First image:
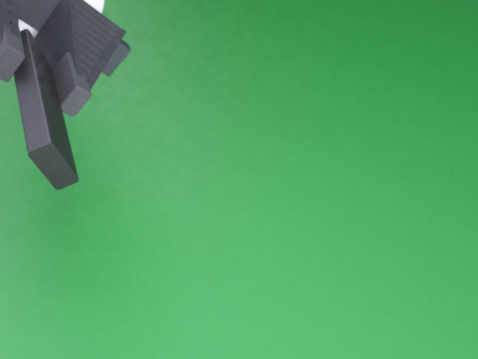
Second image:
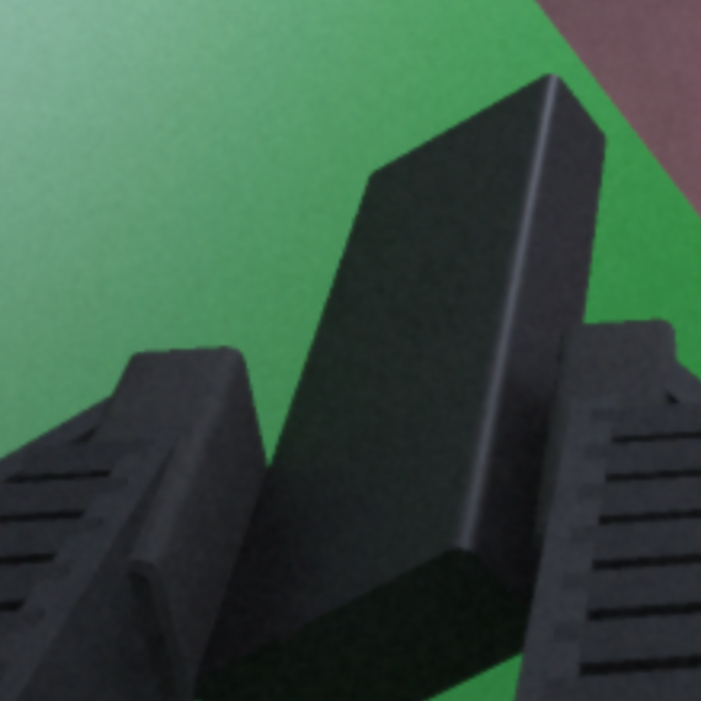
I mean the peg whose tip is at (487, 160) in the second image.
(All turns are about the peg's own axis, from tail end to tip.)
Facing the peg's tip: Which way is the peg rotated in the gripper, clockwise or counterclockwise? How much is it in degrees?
29° clockwise
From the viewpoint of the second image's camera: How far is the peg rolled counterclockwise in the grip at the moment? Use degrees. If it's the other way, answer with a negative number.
29
